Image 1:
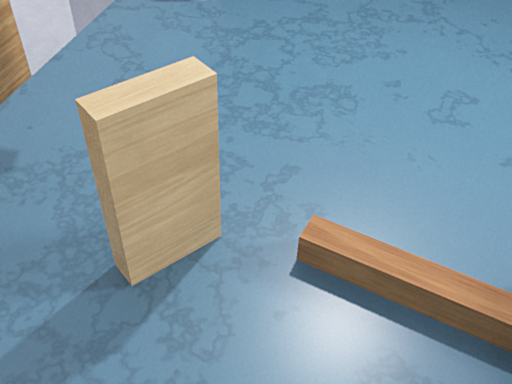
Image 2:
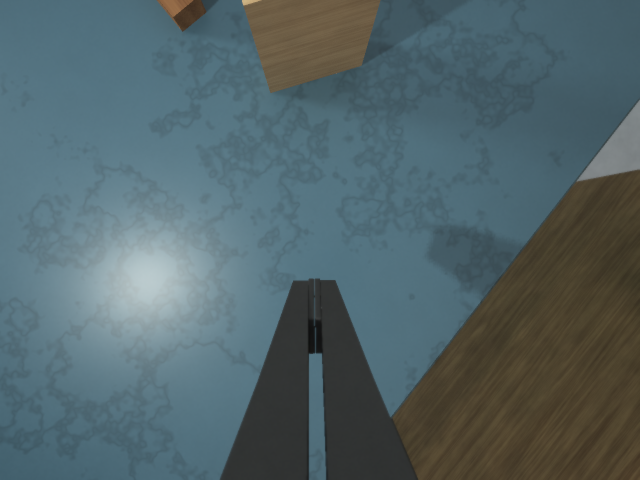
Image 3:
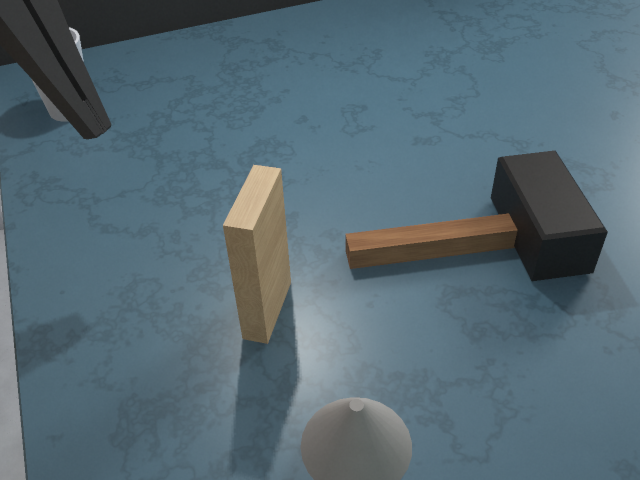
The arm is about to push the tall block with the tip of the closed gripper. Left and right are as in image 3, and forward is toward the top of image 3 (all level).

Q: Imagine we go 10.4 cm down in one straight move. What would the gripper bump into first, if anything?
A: Nothing
